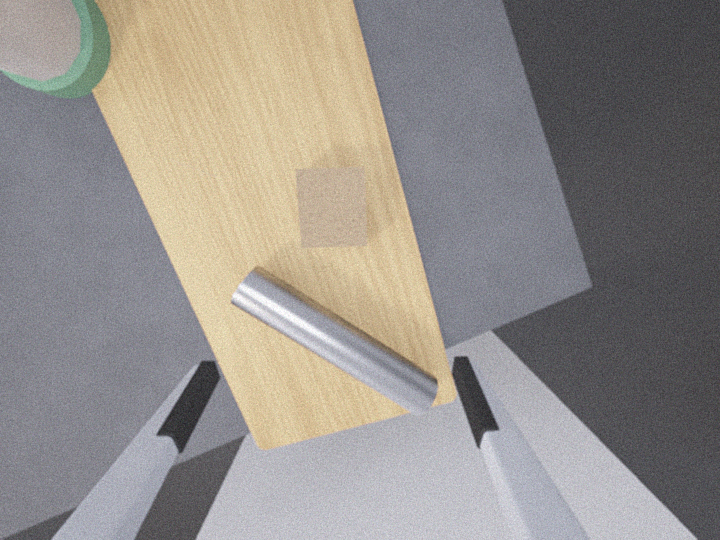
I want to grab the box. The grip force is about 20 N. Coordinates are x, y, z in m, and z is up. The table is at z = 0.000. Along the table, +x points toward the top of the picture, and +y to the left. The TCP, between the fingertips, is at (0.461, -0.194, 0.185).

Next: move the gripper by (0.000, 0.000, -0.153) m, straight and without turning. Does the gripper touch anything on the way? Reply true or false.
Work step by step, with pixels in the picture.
Path of the gripper's tip: (335, 366) to (349, 268)
Height above the table: 0.185 m to 0.032 m
Nothing is in the way.
Answer: false
